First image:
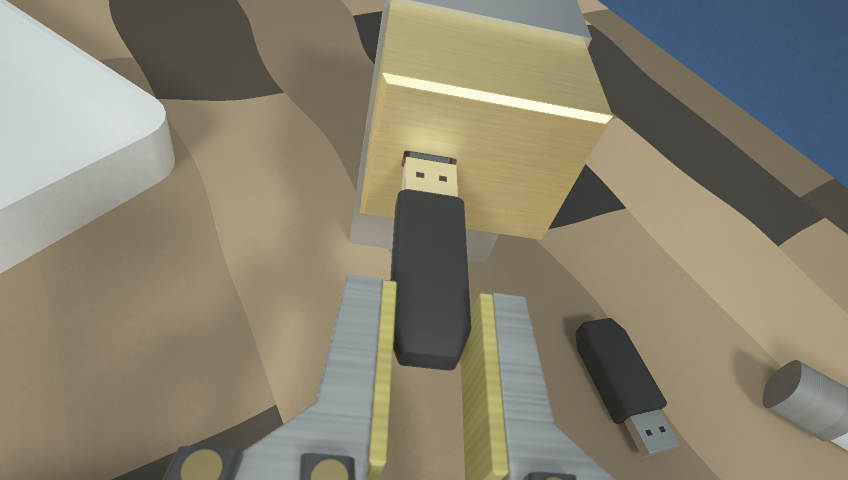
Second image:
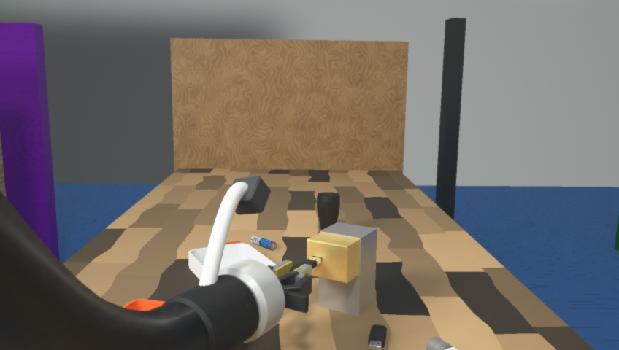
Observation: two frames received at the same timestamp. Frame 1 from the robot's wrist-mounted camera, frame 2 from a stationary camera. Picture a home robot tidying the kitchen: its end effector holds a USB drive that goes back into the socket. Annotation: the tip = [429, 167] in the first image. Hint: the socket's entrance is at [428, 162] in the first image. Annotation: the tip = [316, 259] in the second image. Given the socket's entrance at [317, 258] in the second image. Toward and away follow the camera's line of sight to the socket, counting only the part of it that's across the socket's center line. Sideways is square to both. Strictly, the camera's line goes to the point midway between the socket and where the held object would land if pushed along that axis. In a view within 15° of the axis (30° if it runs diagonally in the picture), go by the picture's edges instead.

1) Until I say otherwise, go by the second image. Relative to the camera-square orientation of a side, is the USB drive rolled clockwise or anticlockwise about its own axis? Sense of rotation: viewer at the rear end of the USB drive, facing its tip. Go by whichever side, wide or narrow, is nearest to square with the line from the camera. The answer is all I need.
Clockwise

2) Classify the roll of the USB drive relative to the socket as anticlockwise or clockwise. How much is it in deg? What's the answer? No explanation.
0°
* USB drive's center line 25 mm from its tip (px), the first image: [429, 248]
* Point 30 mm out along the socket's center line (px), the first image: [428, 261]
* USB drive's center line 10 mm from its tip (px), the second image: [312, 261]
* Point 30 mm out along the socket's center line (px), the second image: [303, 266]
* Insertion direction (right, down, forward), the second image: [0.49, -0.15, 0.86]
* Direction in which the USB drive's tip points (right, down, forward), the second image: [0.49, -0.15, 0.86]
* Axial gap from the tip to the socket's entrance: 1.5 mm
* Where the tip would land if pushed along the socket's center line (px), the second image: [317, 259]
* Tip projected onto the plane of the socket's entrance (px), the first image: [429, 163]

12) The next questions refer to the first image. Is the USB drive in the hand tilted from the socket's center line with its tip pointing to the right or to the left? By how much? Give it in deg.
0°
